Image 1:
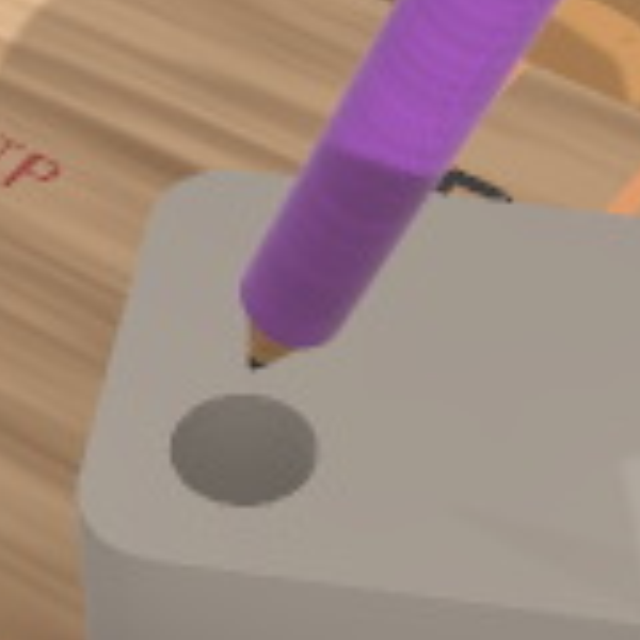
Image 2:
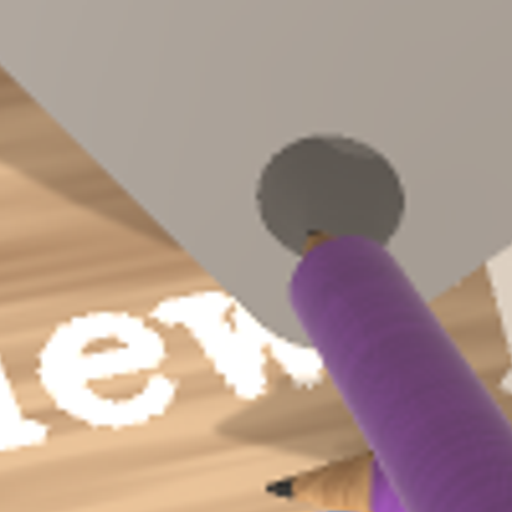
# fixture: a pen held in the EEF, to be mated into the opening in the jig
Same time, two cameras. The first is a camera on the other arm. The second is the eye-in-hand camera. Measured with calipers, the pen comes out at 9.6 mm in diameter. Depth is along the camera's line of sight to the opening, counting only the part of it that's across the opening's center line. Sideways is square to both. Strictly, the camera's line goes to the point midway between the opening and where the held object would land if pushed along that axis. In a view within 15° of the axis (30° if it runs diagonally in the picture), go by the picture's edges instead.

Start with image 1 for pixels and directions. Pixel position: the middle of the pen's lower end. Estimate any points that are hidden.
(253, 365)
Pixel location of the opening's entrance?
(243, 448)
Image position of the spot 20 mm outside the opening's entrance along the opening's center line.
(246, 295)
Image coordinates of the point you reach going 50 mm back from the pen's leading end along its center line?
(452, 38)
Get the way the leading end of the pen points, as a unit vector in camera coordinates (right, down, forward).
[-0.29, 0.37, 0.88]
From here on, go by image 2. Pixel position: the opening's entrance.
(331, 200)
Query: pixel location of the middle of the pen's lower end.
(312, 234)
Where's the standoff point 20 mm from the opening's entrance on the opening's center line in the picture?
(297, 290)
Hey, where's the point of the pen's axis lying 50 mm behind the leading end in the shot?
(471, 484)
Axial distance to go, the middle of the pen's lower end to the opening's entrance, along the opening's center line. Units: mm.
10.4 mm
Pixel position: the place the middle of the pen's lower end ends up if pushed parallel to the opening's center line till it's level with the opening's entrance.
(329, 190)
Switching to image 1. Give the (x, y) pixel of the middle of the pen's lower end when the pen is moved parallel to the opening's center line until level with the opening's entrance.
(251, 442)
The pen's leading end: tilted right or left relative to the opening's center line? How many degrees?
Left, 16°
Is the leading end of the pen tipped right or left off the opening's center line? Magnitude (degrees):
Left, 16°
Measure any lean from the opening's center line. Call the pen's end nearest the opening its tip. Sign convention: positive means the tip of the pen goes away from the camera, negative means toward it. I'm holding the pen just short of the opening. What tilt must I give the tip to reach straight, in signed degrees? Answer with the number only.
-15
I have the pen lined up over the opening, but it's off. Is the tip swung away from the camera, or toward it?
Away from the camera.
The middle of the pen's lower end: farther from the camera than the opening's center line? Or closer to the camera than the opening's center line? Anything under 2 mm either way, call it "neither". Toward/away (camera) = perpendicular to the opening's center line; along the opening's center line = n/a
neither
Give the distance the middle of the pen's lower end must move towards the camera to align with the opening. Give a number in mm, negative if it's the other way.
0.8
